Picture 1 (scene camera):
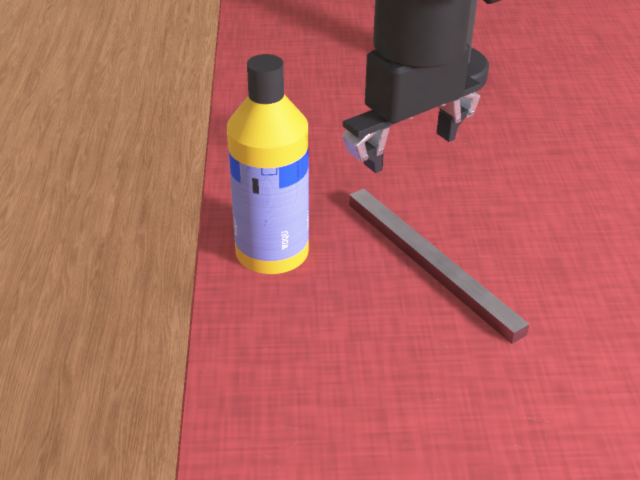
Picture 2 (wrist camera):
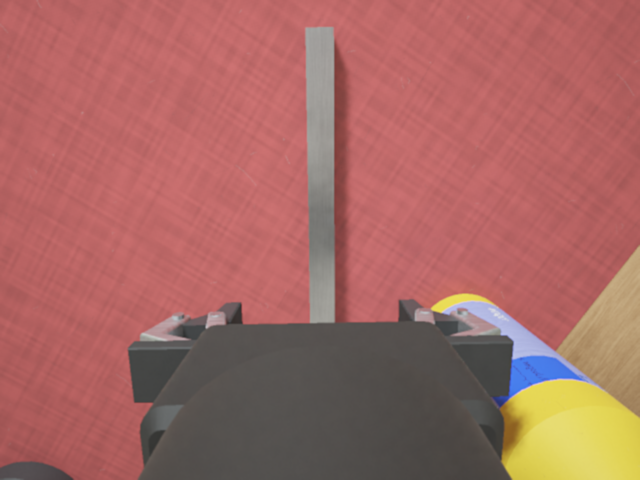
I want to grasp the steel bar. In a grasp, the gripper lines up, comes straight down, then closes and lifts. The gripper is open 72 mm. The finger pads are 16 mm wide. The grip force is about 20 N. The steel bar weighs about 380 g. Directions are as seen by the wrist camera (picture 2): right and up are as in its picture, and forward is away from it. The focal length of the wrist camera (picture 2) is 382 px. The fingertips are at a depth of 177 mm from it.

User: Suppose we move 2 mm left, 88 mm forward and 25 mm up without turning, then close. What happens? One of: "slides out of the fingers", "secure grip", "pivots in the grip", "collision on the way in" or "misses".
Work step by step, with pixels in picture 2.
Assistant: Open fingertips: (265, 256) and (369, 254)
Their height above the table: 6 mm
Way in: clear.
The fingers overlap it by 7 mm from their tips.
Width at the pads: 16 mm
Once gripped, the pads press on it head-on.
Weight: about 380 g
Center of mass: (321, 207), 33 mm horizontally from the middle of where it's gripped
The pads can hold that.
Answer: secure grip
